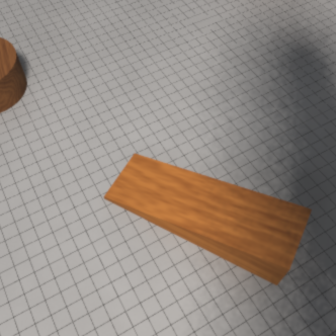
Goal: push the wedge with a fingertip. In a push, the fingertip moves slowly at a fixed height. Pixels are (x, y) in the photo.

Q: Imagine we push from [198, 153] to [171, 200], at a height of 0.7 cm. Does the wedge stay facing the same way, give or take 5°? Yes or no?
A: No
